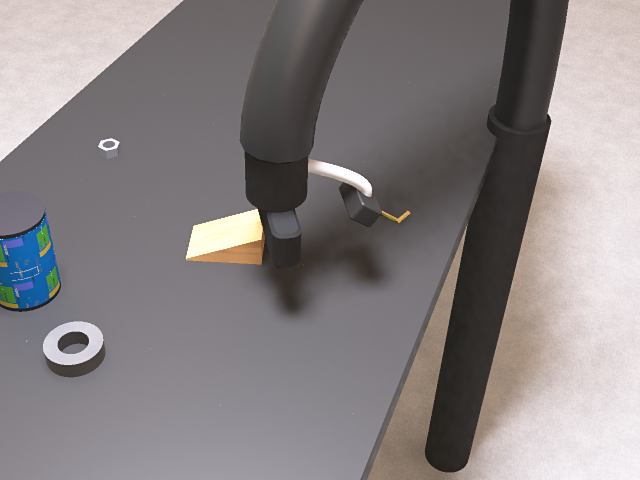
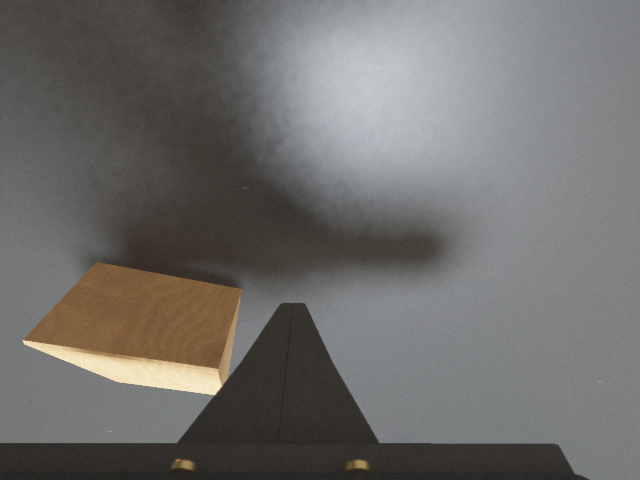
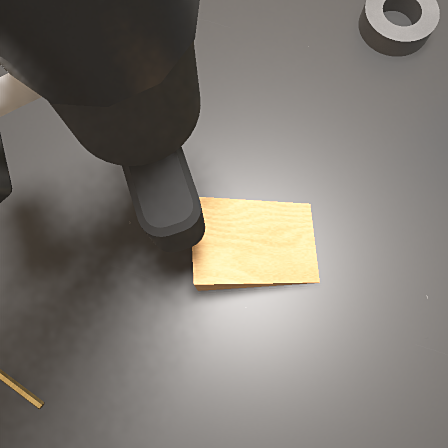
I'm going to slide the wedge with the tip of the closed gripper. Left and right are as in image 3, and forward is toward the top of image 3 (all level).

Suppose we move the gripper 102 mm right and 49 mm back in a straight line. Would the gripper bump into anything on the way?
Yes
